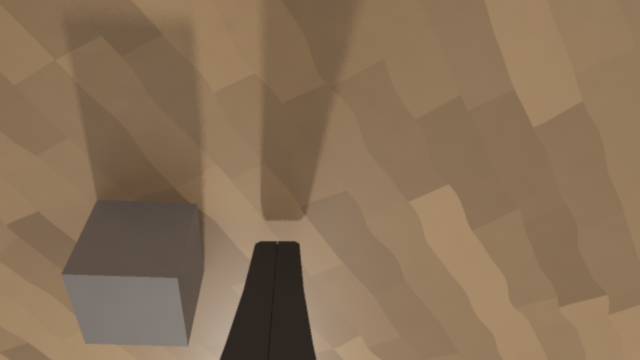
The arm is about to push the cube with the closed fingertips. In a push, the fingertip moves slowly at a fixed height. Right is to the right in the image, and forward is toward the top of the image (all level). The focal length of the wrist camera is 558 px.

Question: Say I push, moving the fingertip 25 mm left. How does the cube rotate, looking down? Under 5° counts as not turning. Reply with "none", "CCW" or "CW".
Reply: none

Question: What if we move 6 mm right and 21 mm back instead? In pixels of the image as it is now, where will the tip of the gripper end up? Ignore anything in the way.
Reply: [304, 303]
